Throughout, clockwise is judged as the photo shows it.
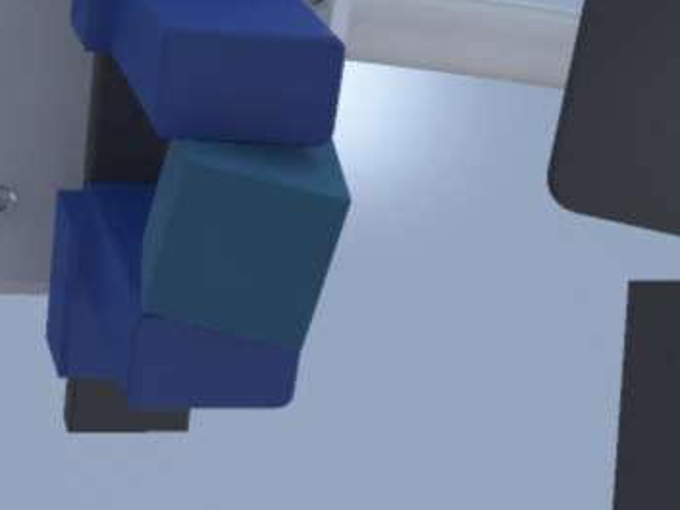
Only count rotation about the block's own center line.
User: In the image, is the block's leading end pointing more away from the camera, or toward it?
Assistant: toward
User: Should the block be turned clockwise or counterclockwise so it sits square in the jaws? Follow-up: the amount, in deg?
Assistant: counterclockwise, 9 deg
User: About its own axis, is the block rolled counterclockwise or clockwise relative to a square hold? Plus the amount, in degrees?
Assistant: clockwise, 9 deg
